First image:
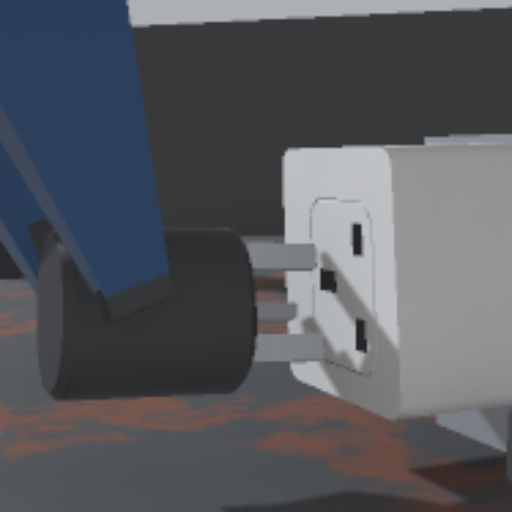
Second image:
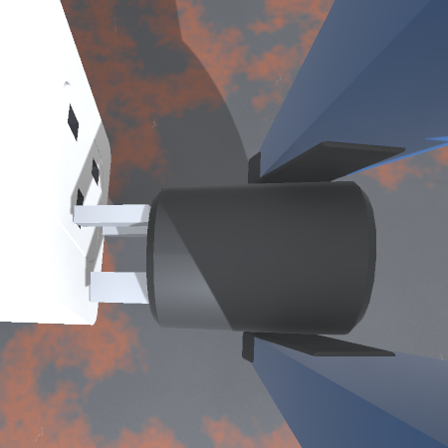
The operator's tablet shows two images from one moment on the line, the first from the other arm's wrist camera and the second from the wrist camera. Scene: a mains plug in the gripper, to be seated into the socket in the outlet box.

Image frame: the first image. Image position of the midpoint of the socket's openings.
(341, 283)
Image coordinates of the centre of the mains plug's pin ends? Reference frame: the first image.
(303, 308)
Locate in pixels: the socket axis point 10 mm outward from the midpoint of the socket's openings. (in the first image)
(303, 286)
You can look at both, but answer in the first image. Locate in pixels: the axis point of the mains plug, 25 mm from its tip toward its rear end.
(209, 309)
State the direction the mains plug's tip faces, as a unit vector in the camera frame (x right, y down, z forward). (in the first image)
[0.93, 0.06, 0.35]
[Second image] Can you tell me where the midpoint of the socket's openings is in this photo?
(82, 182)
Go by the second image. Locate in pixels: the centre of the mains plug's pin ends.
(91, 258)
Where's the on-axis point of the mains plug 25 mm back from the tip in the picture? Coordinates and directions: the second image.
(184, 259)
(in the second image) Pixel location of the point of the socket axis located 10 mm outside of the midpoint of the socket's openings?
(119, 181)
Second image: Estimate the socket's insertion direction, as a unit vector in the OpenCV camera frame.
[-0.99, -0.03, 0.13]
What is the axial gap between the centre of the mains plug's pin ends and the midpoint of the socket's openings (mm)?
2.2
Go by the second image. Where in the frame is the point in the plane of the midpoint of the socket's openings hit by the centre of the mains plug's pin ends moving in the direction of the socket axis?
(83, 258)
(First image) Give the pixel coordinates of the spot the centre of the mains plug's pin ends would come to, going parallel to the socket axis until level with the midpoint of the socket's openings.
(311, 307)
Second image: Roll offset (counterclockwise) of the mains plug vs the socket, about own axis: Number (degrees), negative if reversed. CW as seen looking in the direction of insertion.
16
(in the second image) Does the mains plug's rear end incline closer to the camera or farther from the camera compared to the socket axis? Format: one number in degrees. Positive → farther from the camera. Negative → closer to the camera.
-4
